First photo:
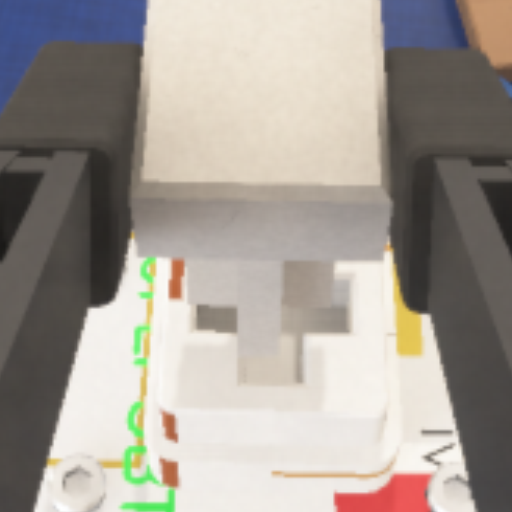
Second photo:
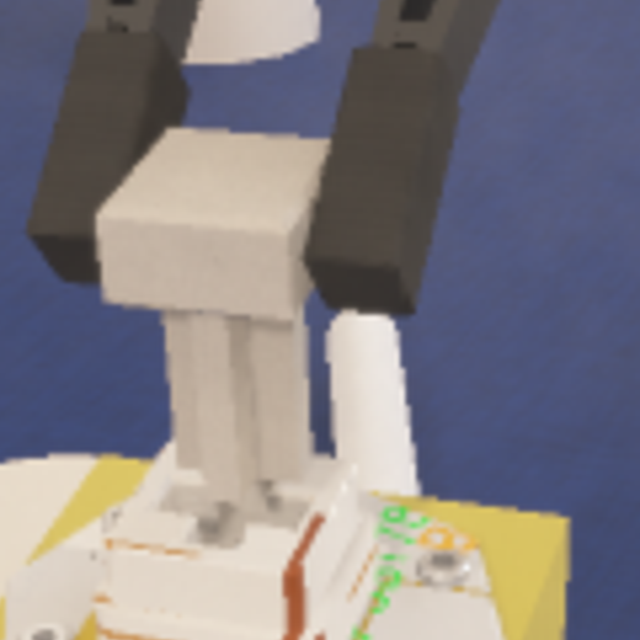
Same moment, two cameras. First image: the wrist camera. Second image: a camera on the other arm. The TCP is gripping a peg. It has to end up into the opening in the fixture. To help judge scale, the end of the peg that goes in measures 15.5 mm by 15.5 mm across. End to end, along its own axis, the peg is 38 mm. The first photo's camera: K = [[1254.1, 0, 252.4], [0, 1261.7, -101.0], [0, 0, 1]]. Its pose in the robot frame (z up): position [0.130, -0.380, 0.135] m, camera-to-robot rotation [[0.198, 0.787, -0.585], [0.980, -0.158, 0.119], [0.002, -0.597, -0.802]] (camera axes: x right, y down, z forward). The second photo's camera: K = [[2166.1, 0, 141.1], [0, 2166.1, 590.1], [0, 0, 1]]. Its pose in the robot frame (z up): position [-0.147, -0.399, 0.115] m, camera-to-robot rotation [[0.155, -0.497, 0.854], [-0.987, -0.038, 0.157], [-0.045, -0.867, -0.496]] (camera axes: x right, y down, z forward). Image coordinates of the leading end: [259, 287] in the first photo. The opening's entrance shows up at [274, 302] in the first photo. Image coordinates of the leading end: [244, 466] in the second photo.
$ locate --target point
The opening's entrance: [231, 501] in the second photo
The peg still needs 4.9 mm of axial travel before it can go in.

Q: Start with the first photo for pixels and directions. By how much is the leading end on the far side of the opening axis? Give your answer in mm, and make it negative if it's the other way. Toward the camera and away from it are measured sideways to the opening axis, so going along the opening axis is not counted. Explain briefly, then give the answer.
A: The first photo: leading end at [259, 287], opening at [274, 302]
The second photo: leading end at [244, 466], opening at [231, 501]
Let g be the gap along the axis, d the offset away from the first photo's camera, and s the offset to the right in the first photo
s ≈ -1.7 mm
In the first photo it looks 1.5 mm out along the axis: 0.43 g + 0.9 d + 0.01 s = 1.5
In the second photo it looks 4.1 mm out along the axis: 0.83 g - 0.51 d + 0.21 s = 4.1
Solving: g = 5.0 mm, d = -0.7 mm
Answer: -0.7

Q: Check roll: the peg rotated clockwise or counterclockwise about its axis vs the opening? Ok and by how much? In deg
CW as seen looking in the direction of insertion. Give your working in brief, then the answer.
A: Across its leading end, its midline runs from [188, 286] to [330, 288]
Matched to the opening, that would run from [188, 286] to [330, 288]
So it's rolled about 0°
Answer: 0 degrees
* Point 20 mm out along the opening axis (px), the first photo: [277, 212]
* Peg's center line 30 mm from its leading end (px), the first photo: [262, 136]
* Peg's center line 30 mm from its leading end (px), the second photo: [228, 240]
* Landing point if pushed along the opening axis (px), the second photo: [247, 500]
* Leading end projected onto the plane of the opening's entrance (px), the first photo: [259, 307]

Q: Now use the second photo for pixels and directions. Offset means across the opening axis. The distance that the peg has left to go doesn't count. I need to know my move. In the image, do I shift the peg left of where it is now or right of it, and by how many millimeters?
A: Left of it, 1.9 mm

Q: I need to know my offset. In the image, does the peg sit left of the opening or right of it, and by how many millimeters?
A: Right of it, 1.9 mm
